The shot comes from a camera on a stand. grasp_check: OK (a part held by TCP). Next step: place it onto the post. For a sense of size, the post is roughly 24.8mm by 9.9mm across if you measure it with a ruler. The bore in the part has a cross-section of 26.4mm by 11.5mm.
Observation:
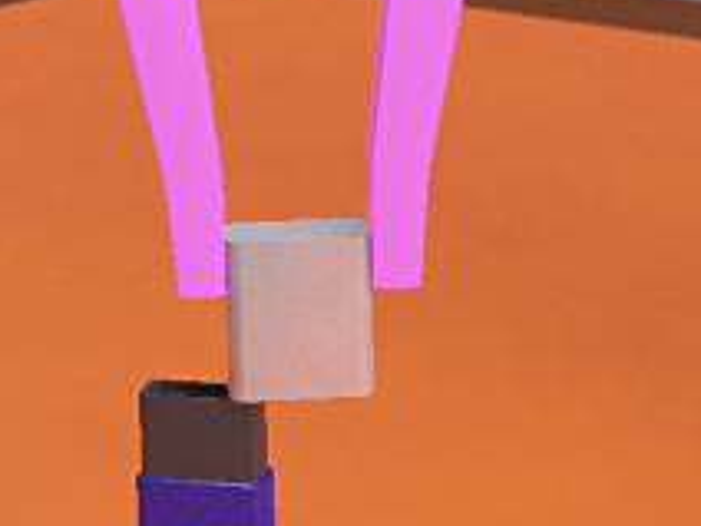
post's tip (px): [202, 389]
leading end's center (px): [299, 388]
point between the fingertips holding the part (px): [297, 284]
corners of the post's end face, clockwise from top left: [149, 378], [267, 384], [256, 401], [136, 394]
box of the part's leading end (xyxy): [225, 374, 375, 404]
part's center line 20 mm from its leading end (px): [297, 294]
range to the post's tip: 57.2 cm
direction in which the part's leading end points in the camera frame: [0.04, 0.97, 0.23]

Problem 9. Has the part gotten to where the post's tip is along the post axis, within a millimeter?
yes
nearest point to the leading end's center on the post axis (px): [202, 388]
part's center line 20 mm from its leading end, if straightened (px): [297, 294]
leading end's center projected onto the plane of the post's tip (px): [299, 389]

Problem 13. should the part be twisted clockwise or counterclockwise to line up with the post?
clockwise

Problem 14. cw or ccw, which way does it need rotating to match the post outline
cw
